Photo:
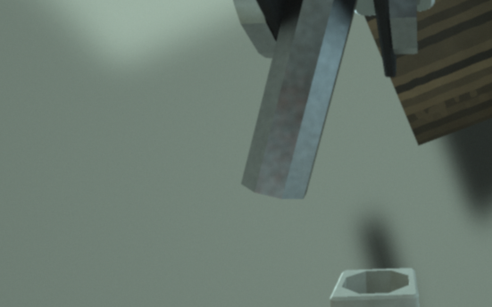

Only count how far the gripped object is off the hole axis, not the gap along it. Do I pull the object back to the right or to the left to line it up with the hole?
right
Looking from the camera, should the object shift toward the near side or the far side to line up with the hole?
Near side
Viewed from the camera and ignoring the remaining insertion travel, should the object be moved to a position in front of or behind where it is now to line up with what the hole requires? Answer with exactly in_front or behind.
in_front
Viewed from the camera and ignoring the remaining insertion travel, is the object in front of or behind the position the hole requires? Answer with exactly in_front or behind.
behind
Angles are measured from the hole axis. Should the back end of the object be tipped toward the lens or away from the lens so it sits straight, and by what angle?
Away from the lens, 9°
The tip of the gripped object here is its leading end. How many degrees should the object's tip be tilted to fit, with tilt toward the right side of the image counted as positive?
16°
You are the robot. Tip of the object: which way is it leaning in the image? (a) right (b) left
b
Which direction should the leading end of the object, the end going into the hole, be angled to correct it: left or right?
right
